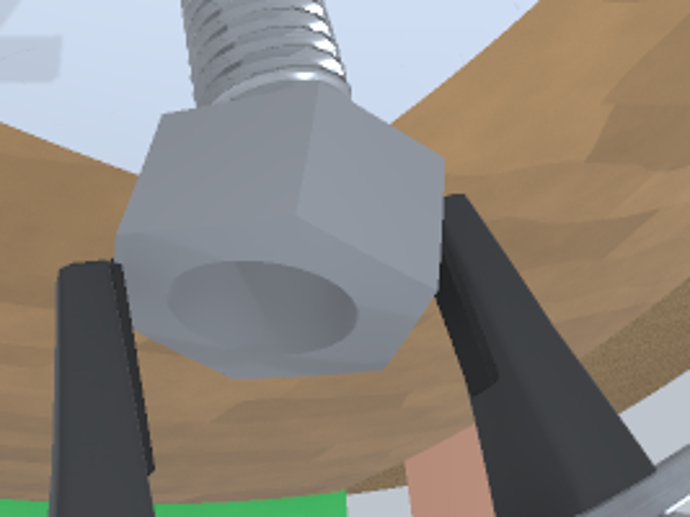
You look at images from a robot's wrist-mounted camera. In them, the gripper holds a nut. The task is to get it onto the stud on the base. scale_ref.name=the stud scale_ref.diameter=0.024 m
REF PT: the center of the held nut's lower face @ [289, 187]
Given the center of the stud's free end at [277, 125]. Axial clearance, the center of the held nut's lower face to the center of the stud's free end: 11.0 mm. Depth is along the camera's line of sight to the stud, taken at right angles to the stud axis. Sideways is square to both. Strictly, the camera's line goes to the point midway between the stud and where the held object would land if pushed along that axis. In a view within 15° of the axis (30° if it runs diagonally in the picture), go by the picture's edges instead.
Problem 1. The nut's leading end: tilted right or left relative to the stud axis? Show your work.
Leading end at [289, 187]
20 mm back along its center line: [261, 309]
If it were straight, that would be at [311, 315]
The difference has a component of 48.4 px left
At about 8.13 px/mm, that's 48.4 / 8.13 = 6.0 mm
Its back end leans asin(6.0 / 20) = 17° that way, so its leading end points right
Answer: Right
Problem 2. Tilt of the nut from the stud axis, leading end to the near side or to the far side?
Far side
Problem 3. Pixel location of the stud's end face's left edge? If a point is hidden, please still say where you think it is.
[206, 142]
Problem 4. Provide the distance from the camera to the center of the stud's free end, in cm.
12.6 cm
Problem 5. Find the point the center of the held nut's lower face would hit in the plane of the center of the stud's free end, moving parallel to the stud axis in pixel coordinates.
[277, 125]
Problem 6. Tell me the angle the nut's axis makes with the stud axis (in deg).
20°
